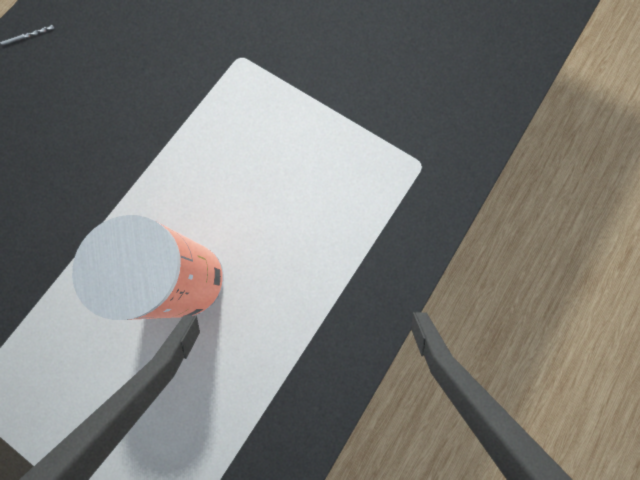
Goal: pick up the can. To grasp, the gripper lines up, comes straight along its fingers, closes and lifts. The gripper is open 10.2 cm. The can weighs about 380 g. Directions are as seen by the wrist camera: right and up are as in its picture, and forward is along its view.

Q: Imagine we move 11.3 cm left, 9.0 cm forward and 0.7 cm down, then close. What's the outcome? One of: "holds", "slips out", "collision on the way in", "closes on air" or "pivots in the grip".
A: slips out

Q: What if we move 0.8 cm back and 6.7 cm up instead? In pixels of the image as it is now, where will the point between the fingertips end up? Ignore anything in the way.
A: (304, 179)

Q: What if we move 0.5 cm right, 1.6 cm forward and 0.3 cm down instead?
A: (315, 321)

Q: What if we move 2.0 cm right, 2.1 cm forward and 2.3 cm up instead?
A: (344, 271)

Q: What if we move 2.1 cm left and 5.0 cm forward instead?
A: (274, 302)

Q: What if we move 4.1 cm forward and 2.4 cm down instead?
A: (307, 345)

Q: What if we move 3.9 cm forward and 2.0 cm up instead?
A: (307, 273)

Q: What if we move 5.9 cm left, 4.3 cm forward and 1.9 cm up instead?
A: (210, 273)
